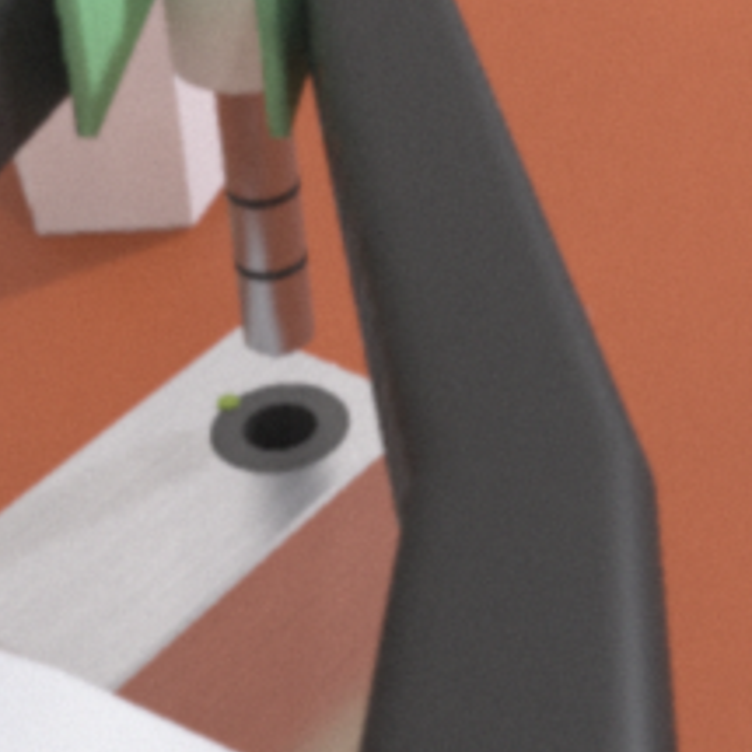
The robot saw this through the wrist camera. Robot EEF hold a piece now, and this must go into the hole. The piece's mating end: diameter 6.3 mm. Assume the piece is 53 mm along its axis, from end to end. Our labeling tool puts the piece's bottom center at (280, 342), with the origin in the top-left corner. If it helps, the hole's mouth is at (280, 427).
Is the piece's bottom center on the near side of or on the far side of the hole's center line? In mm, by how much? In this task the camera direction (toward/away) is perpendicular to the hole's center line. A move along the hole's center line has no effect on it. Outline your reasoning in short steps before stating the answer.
Bottom at (280, 342), hole at (280, 427)
Gap along the axis ≈ 6.9 mm
Pushed straight in, it lands at (287, 403)
Its miss has a component of 22.4 px to the far side
Scale that way ≈ 7.06 px/mm
Offset = 22.4 / 7.06 = 3.2 mm
So: Far side, 3.2 mm
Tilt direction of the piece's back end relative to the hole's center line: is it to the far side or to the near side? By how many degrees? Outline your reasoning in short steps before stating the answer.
If it were straight, the piece would be seen about 53° from end-on
It's seen about 53° from end-on
Its back end leans 53 - 53 = 0°
So: 0°
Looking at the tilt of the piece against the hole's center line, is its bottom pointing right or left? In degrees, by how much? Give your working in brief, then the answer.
Bottom at (280, 342)
30 mm back along its center line: (248, 53)
If it were straight, that would be at (248, 53)
The difference has a component of 0.0 px left
At about 12.28 px/mm, that's 0.0 / 12.28 = 0.0 mm
Its back end leans asin(0.0 / 30) = 0° that way
So: 0°
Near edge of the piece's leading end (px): (282, 357)
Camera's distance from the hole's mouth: 22.9 cm
